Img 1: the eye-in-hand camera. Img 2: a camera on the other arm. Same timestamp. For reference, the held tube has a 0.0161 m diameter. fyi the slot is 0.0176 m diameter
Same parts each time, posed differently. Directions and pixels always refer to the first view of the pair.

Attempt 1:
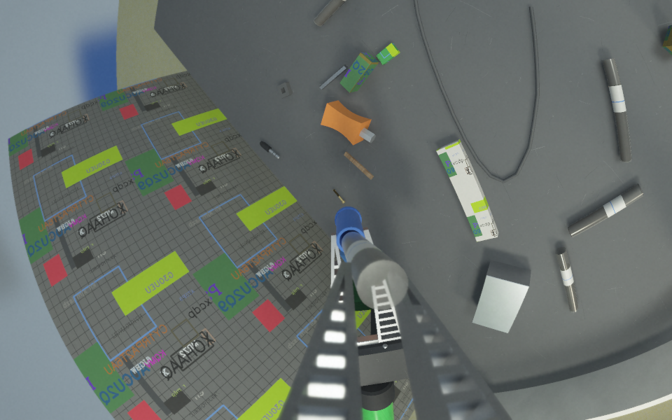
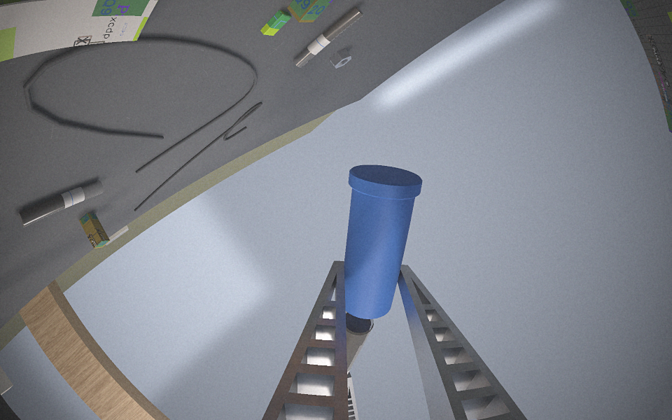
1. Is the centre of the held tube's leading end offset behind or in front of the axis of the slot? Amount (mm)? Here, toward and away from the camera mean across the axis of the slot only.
4.1 mm in front
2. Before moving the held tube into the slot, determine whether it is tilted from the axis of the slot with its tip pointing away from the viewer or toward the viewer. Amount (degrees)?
14.7 degrees away
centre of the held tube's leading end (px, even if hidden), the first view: [352, 242]
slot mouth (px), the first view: [350, 240]
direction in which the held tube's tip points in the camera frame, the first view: [-0.02, 0.00, 1.00]

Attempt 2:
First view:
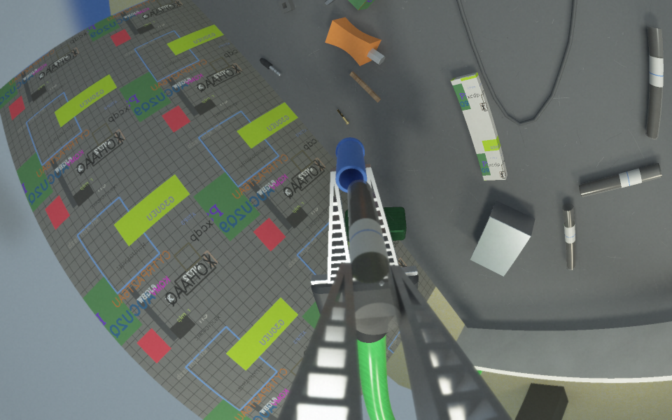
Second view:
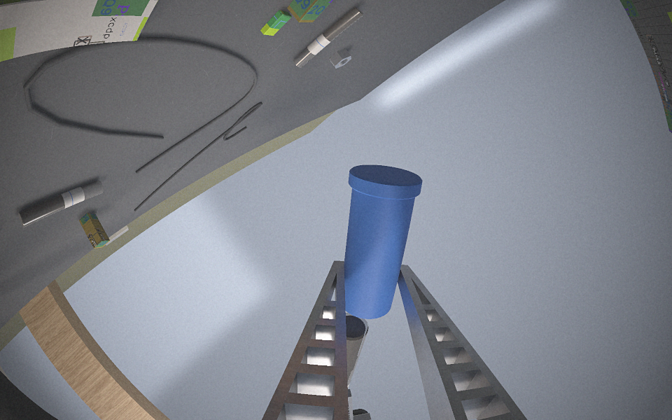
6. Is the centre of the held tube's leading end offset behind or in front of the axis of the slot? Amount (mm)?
2.1 mm behind
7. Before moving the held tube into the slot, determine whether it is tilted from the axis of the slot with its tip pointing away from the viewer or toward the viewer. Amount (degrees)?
7.7 degrees away
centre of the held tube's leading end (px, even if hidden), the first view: [359, 190]
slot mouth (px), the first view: [351, 179]
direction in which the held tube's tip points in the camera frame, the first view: [0.02, -0.44, 0.90]

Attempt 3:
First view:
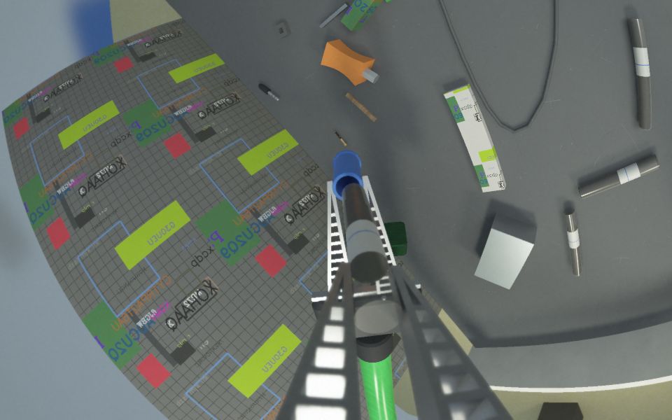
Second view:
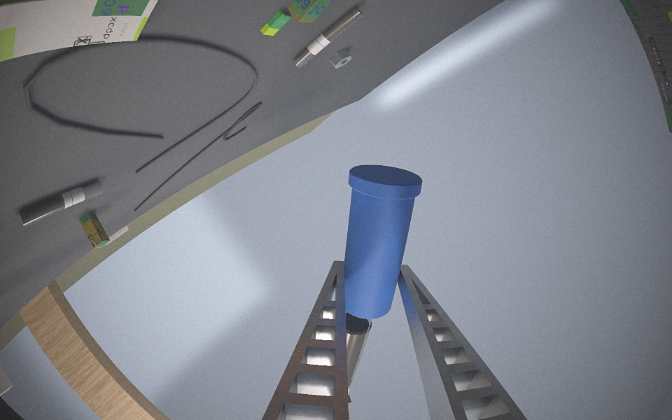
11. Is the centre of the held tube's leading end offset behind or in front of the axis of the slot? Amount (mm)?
0.7 mm behind
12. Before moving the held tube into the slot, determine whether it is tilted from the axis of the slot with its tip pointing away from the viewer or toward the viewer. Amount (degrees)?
2.9 degrees away
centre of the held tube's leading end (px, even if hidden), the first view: [353, 194]
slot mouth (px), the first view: [347, 187]
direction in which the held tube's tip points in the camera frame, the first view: [-0.02, -0.41, 0.91]

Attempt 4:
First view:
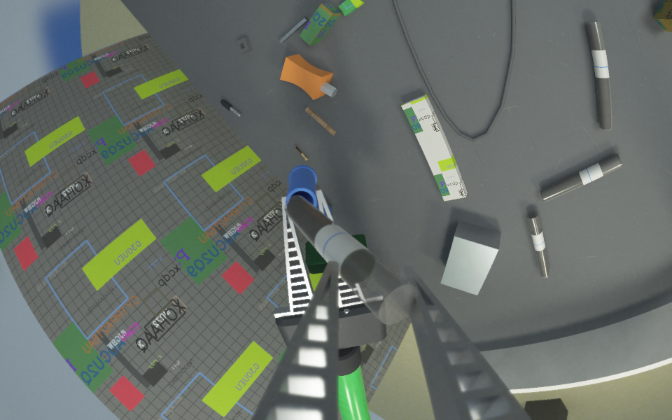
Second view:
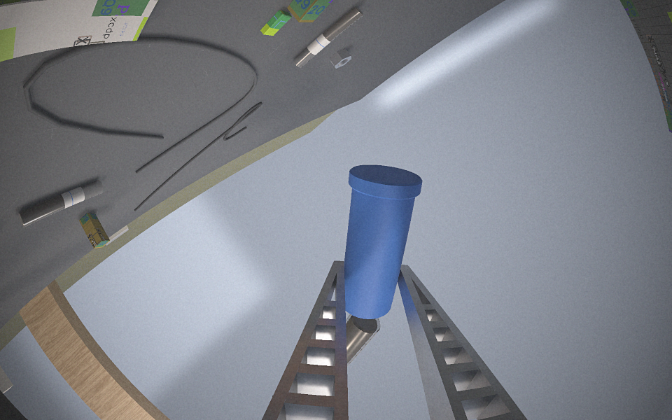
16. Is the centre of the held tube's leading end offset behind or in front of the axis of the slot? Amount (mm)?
2.5 mm in front
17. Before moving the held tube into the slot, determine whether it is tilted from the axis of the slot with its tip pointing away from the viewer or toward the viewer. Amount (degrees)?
7.3 degrees away
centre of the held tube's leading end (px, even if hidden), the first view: [295, 206]
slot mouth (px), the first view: [301, 202]
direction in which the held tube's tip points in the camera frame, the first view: [-0.42, -0.30, 0.86]
